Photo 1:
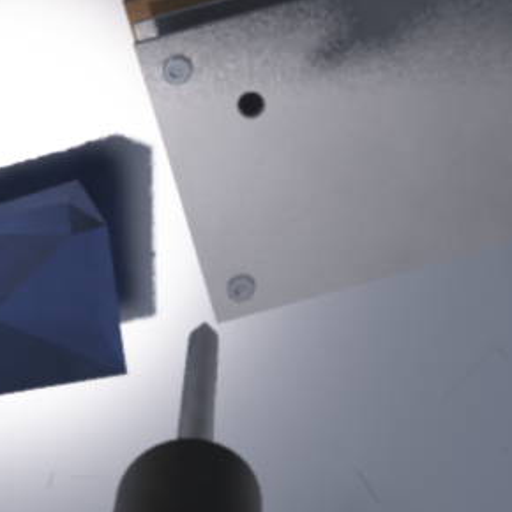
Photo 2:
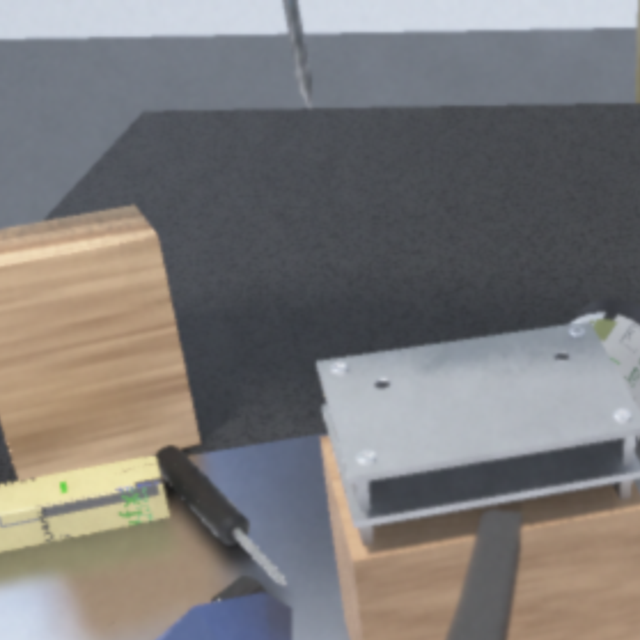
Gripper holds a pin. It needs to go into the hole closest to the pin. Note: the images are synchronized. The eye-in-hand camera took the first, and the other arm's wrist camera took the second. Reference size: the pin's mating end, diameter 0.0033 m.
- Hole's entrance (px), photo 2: (382, 383)
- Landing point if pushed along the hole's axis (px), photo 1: (183, 122)
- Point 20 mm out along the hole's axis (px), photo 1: (261, 141)
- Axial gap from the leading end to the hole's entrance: 77.4 mm
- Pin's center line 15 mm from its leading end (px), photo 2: (297, 40)
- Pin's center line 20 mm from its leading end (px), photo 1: (198, 399)
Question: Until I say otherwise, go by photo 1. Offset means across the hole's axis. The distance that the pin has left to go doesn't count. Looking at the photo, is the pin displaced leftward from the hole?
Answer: Yes
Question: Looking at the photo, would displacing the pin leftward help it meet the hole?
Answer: No
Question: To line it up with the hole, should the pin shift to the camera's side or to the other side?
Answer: the camera's side
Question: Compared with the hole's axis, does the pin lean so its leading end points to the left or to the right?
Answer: Right
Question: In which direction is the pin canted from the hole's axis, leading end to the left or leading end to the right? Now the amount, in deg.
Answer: Right, 4 degrees
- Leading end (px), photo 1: (205, 323)
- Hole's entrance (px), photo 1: (251, 105)
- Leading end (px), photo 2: (309, 108)
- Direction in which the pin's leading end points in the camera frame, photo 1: [-0.08, -0.26, 0.96]
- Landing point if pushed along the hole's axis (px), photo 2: (340, 389)
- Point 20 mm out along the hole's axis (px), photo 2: (377, 320)
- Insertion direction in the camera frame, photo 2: [-0.02, 0.72, 0.69]
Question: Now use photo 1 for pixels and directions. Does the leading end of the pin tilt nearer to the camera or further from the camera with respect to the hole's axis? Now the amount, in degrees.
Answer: Further, 4 degrees
